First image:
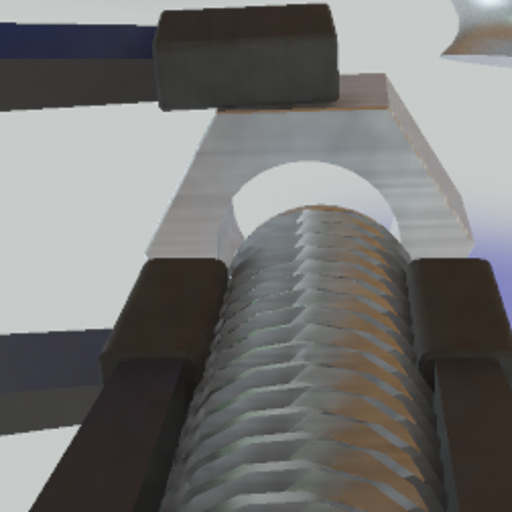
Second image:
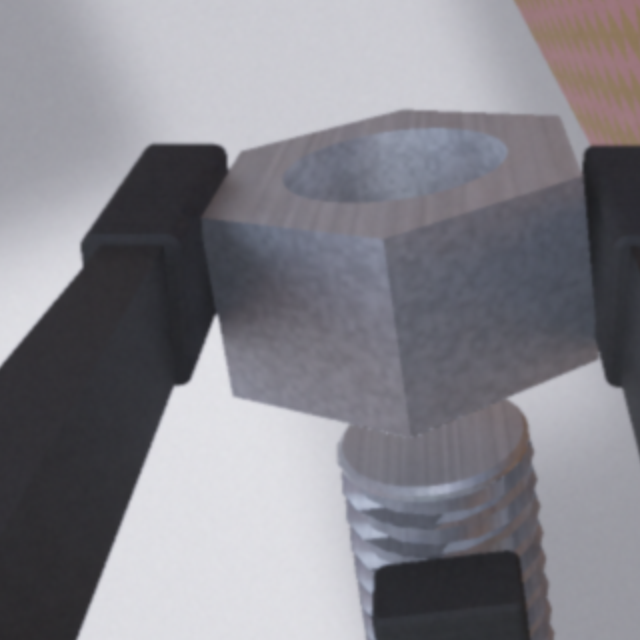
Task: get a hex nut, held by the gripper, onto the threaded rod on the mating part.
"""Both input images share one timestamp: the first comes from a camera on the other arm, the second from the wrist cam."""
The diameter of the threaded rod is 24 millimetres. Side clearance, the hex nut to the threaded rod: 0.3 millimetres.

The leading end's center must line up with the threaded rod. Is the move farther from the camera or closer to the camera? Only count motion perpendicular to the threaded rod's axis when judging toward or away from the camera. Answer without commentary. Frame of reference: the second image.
Farther

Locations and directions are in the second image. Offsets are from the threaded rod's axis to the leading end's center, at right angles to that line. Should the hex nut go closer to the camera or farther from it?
Farther
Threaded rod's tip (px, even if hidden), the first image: [321, 292]
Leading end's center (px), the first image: [309, 249]
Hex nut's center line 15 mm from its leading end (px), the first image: [313, 212]
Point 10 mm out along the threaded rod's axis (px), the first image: [323, 261]
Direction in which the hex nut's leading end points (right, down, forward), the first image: [0.00, 0.34, -0.94]
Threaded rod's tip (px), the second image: [432, 431]
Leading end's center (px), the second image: [417, 331]
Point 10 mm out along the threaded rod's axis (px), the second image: [422, 356]
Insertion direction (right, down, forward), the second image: [0.12, 0.96, 0.25]
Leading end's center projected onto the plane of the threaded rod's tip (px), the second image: [432, 441]
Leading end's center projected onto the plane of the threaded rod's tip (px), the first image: [304, 292]
